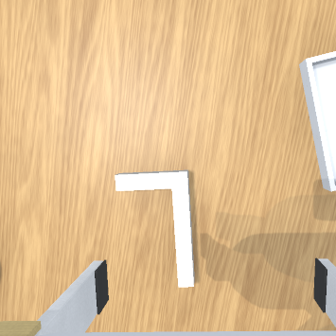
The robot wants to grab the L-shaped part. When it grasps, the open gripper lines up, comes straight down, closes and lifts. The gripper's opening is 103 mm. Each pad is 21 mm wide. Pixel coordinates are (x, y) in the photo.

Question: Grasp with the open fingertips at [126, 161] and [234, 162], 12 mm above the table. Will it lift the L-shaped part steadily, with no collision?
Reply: No.
